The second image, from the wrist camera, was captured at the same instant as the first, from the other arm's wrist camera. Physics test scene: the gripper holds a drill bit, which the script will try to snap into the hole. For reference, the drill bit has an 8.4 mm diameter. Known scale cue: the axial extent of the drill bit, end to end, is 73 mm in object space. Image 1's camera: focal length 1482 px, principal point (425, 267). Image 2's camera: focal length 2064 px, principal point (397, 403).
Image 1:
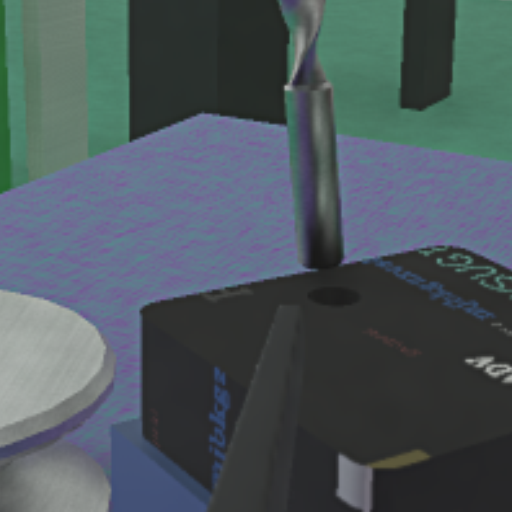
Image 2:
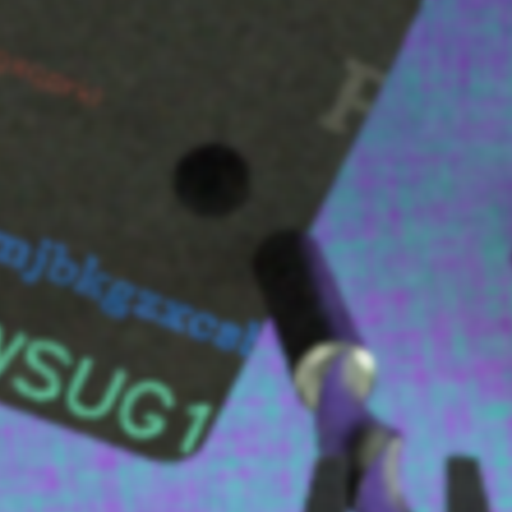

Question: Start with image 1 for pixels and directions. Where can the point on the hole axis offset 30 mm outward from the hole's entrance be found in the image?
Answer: (340, 126)

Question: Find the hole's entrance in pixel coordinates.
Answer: (334, 296)

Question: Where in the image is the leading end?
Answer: (321, 263)

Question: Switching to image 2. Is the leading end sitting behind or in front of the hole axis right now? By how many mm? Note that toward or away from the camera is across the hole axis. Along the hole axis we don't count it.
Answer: Behind, 10 mm

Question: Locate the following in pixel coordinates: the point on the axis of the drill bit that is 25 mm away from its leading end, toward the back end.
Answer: (324, 352)

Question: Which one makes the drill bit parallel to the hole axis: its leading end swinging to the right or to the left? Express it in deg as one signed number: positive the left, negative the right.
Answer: -6

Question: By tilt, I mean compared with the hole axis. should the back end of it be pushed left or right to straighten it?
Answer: left

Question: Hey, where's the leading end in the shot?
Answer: (287, 260)

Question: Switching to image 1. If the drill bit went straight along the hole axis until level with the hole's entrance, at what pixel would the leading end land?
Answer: (321, 271)

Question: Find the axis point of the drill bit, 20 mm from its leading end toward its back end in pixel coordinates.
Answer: (313, 154)

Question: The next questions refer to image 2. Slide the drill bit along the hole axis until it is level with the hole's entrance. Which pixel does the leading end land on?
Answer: (287, 255)

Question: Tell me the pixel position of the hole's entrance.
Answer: (213, 181)

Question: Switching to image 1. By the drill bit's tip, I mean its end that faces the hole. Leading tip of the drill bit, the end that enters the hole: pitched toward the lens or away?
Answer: Toward the lens

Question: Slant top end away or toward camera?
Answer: toward
